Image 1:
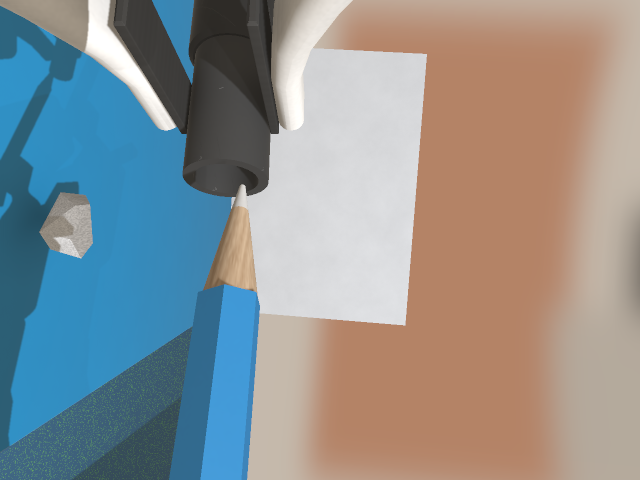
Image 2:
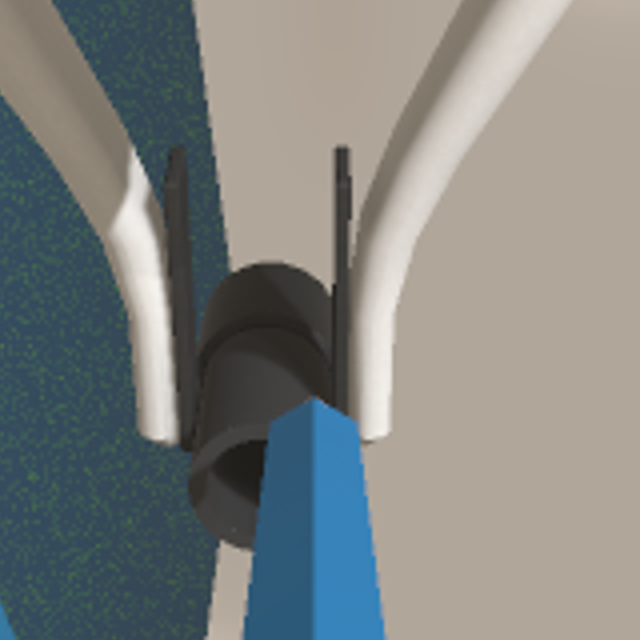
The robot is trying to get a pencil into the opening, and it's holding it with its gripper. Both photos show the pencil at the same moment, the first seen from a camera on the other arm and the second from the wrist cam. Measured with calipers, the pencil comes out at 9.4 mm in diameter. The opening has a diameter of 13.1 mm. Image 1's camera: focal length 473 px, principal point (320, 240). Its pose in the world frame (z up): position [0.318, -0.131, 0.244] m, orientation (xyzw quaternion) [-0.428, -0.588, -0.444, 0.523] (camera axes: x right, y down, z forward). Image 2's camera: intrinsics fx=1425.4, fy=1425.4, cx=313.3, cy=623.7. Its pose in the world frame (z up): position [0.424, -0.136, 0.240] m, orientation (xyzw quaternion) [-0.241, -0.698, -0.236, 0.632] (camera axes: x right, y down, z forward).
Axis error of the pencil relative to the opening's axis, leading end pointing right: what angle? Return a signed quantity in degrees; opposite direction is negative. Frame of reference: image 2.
1
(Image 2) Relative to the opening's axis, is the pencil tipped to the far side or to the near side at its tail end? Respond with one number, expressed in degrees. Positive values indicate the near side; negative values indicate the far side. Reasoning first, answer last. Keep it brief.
If it were straight, the pencil would be seen about 25° from end-on
It's seen about 12° from end-on
Its tail end leans 25 - 12 = 13° to the near side, so its leading end points to the far side
So: 13
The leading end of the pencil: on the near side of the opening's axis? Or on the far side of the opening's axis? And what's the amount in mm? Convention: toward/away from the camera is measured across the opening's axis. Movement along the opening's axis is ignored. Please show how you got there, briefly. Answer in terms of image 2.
Image 2: leading end at (313, 401), opening at (261, 489)
Image 1: leading end at (242, 186), opening at (226, 179)
Let g be the gap along the axis, d the offset away from image 2's camera, and s the offset to the right in image 2
s ≈ 5.6 mm
In image 2 it looks -9.7 mm out along the axis: 0.48 g + 0.88 d - 0.03 s = -9.7
In image 1 it looks 0.8 mm out along the axis: 0.9 g + 0.43 d - 0.08 s = 0.8
Solving: g = 8.9 mm, d = -15.7 mm
So: near side, 15.7 mm
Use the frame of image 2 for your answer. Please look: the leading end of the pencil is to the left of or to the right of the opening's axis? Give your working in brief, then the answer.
Leading end at (313, 401), opening at (261, 489)
Gap along the axis ≈ 9.0 mm
Pushed straight in, it lands at (313, 367)
Its miss has a component of 48.2 px right
Scale that way ≈ 8.69 px/mm
Offset = 48.2 / 8.69 = 5.5 mm
So: right
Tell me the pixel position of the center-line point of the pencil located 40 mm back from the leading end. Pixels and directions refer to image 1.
(213, 445)
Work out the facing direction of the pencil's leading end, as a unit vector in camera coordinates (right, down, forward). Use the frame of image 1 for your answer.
[0.00, -0.84, 0.54]
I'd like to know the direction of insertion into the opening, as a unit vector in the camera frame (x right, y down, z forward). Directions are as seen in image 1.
[0.00, -0.94, 0.33]
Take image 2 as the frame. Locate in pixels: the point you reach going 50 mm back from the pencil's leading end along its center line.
(313, 540)
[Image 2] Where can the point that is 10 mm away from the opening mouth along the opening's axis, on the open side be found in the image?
(258, 532)
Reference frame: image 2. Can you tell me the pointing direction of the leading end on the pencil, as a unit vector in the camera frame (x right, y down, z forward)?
[0.00, -0.35, 0.94]
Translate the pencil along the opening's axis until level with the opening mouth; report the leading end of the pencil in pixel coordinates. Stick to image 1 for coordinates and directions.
(245, 138)
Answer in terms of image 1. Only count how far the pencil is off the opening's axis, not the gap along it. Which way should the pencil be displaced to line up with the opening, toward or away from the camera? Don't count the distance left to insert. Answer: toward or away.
away
